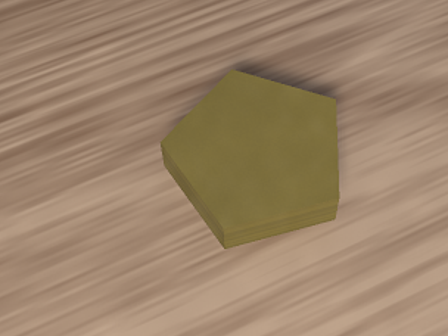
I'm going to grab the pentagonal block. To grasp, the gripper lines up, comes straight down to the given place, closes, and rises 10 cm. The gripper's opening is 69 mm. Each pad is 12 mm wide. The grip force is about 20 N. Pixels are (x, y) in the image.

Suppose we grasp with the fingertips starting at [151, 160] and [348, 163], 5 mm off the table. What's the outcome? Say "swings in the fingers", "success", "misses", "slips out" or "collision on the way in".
success
